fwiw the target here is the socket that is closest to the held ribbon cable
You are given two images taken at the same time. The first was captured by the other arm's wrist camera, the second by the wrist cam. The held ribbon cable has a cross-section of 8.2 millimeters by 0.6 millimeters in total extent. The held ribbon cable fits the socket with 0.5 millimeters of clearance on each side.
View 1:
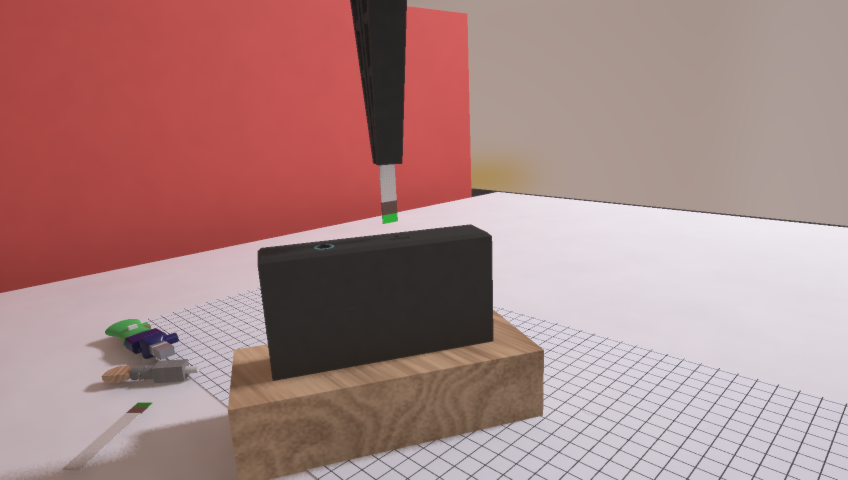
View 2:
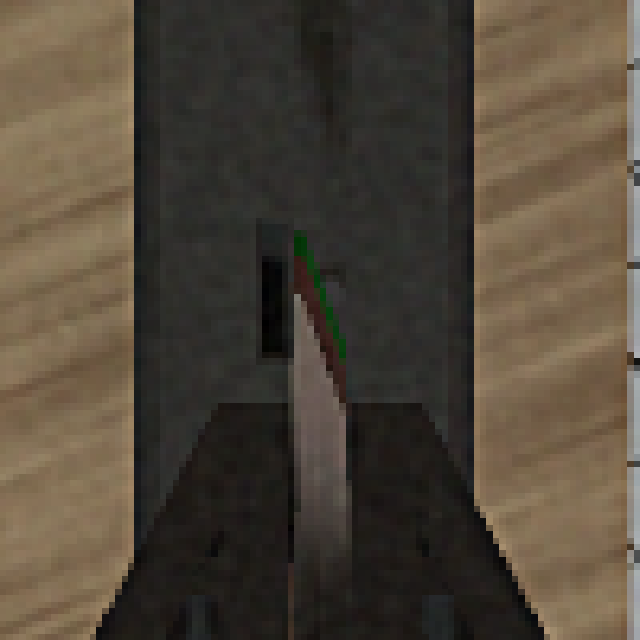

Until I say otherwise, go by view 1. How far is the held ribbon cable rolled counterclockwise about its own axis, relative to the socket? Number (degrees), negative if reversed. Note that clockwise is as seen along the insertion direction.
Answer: 20.3

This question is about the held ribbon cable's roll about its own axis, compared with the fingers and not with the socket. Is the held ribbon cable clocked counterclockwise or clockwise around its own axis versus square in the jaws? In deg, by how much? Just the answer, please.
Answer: counterclockwise, 20.3°

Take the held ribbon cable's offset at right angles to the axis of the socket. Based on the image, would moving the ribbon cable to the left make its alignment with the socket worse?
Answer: Yes

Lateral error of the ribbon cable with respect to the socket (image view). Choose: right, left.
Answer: Left

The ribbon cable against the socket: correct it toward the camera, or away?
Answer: toward the camera

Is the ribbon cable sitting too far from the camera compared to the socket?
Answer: Yes

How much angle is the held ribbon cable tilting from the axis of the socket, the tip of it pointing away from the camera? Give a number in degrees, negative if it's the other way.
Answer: 0.0

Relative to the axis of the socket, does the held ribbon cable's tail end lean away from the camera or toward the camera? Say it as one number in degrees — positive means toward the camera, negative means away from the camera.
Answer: 0.0

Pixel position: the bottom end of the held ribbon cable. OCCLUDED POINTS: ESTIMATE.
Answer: [390, 222]

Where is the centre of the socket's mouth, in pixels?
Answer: [399, 238]

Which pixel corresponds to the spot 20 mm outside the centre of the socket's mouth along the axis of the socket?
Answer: [396, 195]

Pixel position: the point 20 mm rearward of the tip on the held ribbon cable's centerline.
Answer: [387, 179]

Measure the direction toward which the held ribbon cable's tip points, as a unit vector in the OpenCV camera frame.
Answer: [0.05, 0.97, 0.25]

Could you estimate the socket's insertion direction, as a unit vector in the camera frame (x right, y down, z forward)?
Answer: [0.05, 0.97, 0.25]

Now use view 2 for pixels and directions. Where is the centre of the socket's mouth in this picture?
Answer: [273, 289]

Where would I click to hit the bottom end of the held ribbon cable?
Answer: [320, 289]

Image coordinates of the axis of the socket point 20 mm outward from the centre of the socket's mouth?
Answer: [267, 427]

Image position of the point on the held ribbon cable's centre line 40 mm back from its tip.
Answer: [320, 625]

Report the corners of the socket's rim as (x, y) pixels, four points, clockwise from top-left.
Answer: [261, 222], [285, 222], [285, 356], [261, 356]

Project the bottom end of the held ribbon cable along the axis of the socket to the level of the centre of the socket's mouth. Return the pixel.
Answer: [320, 246]

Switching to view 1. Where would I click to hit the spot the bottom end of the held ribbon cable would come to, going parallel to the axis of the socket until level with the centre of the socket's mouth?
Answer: [391, 237]

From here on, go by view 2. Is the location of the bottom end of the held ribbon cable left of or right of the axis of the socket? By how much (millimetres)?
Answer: right, 3.2 mm

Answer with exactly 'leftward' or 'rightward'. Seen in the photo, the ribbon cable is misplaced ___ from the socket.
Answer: rightward
